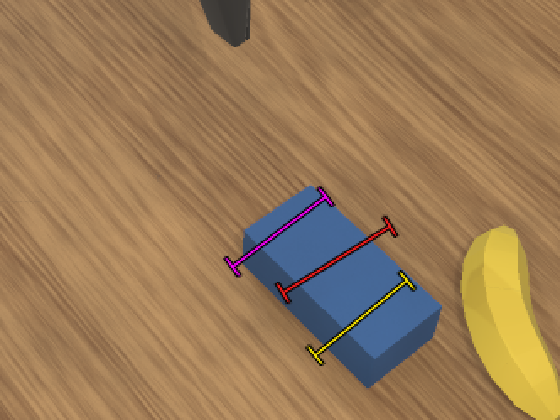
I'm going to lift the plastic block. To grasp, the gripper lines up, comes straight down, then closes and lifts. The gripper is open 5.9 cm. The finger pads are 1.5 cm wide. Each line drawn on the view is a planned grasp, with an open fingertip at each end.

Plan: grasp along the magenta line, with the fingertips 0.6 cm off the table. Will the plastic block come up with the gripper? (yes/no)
yes
